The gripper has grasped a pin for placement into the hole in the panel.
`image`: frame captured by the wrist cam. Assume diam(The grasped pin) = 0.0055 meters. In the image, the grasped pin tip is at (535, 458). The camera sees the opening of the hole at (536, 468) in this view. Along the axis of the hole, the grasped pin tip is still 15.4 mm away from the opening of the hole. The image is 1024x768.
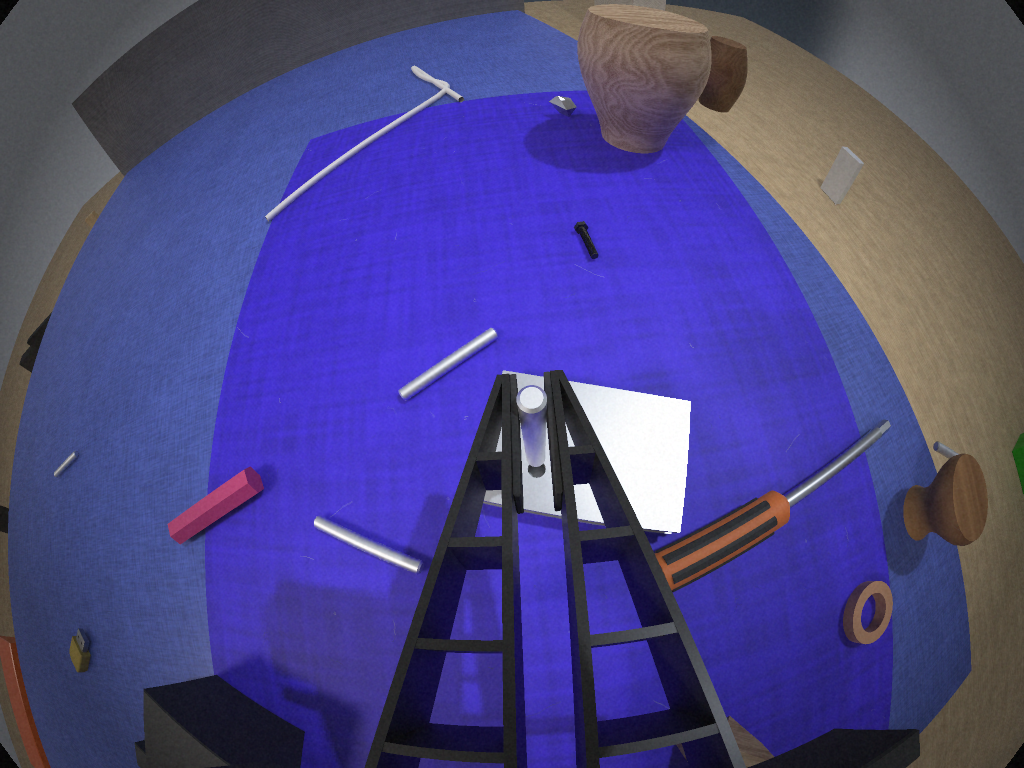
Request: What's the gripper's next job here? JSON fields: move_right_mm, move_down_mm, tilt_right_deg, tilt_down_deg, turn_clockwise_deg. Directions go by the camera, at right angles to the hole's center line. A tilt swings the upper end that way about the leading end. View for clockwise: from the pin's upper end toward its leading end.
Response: {"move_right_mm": 0.1, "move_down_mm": 0.0, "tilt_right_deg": 0, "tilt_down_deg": 0, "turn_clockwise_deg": 0}
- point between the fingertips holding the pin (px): (530, 385)
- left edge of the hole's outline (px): (527, 469)
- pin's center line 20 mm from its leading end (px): (534, 439)
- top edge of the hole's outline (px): (536, 460)
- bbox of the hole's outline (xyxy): [527, 460, 545, 477]
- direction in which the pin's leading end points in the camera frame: [0.07, 0.41, 0.91]
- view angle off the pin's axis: 13.3°
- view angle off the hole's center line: 11.7°
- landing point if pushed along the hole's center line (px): (536, 468)
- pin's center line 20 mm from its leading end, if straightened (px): (534, 439)
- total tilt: 0.0°
